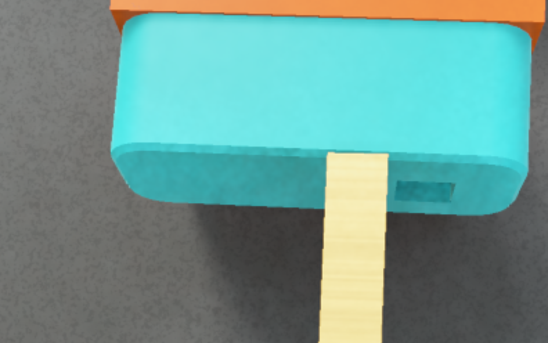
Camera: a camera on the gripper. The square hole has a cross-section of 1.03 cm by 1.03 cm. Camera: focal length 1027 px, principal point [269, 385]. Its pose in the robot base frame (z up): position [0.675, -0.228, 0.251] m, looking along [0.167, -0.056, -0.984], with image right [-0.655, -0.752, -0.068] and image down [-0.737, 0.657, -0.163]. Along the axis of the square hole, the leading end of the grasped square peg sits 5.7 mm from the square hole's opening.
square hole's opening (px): [424, 192]
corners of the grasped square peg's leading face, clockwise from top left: [327, 153], [387, 154], [385, 174], [328, 172]
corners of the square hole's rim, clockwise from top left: [396, 180], [456, 183], [449, 202], [394, 200]
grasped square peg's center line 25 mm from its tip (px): [350, 322]
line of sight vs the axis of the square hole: 70°
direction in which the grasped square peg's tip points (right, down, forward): [0.05, -0.99, 0.12]
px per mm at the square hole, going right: 5.6
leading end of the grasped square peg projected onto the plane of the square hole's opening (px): [359, 129]
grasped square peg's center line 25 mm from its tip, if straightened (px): [348, 321]
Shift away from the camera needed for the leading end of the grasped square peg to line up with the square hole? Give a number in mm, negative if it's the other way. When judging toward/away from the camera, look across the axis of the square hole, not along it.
26.9
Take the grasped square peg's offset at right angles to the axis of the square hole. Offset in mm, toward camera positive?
26.9 mm
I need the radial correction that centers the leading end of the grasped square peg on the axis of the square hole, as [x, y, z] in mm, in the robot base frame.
[-8.6, -8.6, -26.6]
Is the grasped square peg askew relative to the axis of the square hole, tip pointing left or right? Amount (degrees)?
left, 1°
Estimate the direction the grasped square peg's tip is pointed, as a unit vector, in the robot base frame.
[0.72, -0.70, 0.04]
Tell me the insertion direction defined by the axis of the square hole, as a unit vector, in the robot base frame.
[0.71, -0.71, 0.00]
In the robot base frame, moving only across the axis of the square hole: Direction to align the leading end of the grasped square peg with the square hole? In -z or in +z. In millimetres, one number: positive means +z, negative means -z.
-26.6
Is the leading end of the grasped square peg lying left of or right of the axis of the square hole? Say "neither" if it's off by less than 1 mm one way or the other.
left
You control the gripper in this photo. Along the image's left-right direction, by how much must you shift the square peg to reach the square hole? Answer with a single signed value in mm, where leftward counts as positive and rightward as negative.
-11.3 mm
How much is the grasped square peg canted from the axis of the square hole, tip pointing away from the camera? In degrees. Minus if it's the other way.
-2
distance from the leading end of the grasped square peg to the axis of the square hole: 29.2 mm
